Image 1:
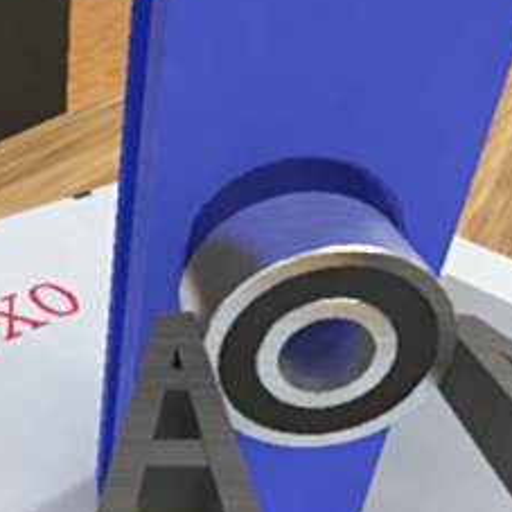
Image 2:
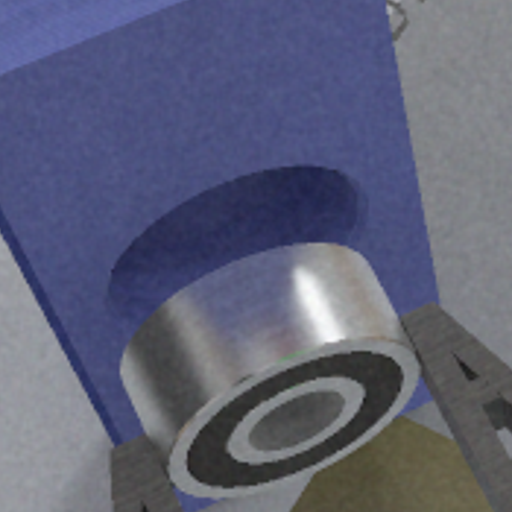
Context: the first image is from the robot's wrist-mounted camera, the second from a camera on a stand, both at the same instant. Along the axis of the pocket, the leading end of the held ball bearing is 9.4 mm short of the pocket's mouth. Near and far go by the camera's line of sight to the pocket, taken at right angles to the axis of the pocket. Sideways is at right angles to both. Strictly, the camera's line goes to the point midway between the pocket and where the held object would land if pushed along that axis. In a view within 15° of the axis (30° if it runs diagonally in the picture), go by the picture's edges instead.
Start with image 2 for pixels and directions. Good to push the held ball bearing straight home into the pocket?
Not yet. Shift the held ball bearing 2.7 mm right. Then slide it straight in.
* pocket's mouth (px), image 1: (291, 256)
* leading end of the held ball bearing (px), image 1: (292, 292)
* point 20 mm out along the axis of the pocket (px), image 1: (338, 338)
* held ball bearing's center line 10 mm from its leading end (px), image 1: (315, 336)
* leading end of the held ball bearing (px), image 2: (249, 326)
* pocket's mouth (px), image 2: (239, 255)
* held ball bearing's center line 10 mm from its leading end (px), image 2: (283, 393)
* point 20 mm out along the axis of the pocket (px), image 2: (306, 387)
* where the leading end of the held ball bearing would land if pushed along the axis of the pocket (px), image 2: (219, 265)
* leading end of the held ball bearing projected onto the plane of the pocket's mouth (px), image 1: (273, 257)
